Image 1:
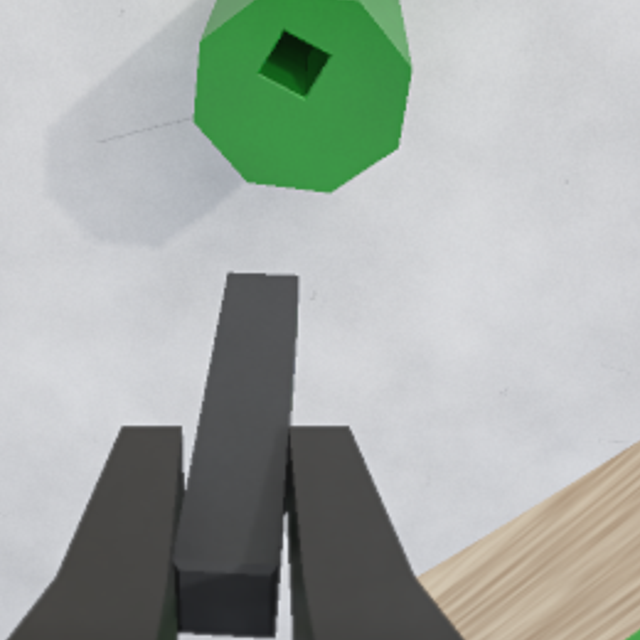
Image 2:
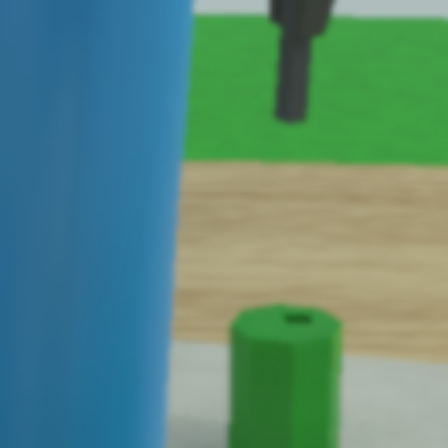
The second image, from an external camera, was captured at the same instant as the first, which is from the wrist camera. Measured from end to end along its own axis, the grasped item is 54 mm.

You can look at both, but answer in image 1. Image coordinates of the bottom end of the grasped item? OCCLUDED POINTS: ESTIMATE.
(263, 302)
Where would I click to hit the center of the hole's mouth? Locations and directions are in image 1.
(294, 65)
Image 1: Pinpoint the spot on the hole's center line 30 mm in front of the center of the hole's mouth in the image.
(287, 123)
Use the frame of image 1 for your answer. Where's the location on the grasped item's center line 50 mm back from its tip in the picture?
(228, 574)
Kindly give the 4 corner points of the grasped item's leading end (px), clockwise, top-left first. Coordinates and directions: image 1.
(233, 274), (294, 277), (292, 330), (233, 327)
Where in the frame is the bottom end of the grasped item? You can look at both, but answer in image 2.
(290, 121)
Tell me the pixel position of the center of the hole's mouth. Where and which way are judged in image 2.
(297, 318)
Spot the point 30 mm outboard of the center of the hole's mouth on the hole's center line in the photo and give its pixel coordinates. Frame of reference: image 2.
(299, 243)
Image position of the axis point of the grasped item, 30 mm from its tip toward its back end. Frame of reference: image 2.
(295, 41)
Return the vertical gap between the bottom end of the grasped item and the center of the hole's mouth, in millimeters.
78.0 mm
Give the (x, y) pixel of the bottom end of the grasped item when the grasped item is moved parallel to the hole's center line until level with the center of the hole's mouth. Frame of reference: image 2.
(285, 320)
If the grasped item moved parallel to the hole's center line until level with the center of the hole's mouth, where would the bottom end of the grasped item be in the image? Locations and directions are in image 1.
(290, 89)
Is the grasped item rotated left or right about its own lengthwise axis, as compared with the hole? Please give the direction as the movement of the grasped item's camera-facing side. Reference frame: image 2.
right
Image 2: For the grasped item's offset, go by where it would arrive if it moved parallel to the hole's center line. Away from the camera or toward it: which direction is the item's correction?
Away from the camera.
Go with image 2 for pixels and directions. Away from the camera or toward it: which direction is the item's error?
Toward the camera.
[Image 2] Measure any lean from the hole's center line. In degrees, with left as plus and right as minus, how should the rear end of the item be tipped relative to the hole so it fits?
+3°
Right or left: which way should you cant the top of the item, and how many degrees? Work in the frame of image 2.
Left, 3 degrees
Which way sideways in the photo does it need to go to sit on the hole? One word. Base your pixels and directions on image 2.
right
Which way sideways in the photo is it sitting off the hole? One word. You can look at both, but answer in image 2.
left
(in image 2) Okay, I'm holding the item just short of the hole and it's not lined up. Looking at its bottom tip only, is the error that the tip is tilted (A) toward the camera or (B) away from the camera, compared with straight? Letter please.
A
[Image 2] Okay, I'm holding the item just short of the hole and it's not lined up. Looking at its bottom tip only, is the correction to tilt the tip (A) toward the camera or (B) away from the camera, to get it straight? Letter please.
B
